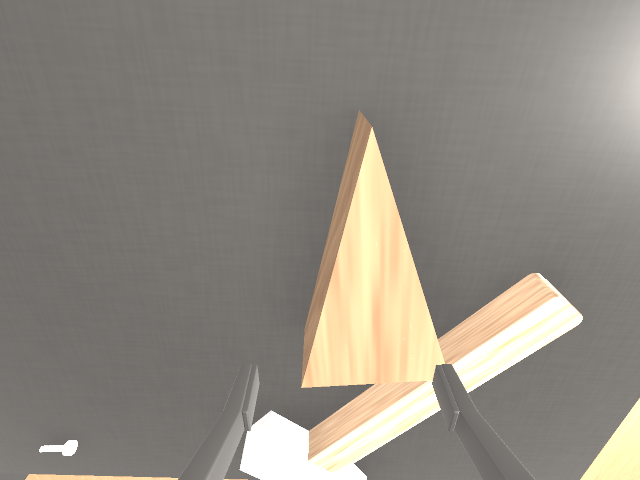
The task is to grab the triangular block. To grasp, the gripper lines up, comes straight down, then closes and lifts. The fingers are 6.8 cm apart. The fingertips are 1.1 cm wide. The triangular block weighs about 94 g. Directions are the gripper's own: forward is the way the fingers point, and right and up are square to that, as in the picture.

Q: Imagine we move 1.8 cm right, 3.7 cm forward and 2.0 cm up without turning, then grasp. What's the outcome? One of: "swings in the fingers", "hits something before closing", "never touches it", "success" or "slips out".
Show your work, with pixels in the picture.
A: Open fingertips: [307, 277] and [455, 277]
Their height above the table: 1.8 cm
Way in: clear.
The fingers overlap it by 2.1 cm from their tips.
Width at the pads: 4.4 cm
Once gripped, the pads press on it about 15° from head-on.
Weight: about 94 g
Center of mass: [368, 291], 0.6 cm horizontally from the middle of where it's gripped
The pads can hold that.
Answer: success
